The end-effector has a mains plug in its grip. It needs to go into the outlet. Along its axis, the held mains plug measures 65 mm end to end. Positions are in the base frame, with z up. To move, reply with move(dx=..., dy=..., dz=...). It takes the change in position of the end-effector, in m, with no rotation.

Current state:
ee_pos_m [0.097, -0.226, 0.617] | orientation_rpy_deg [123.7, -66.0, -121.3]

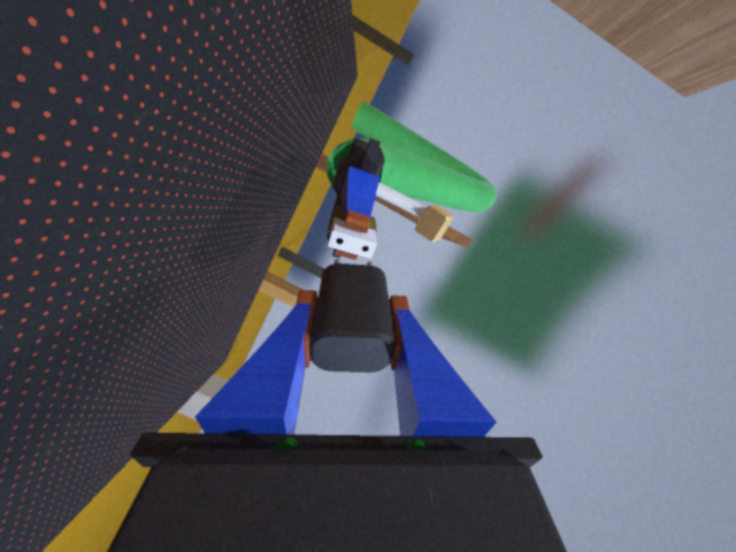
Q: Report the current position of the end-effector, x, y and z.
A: [0.097, -0.226, 0.617]

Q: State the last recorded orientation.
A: [123.7, -66.0, -121.3]
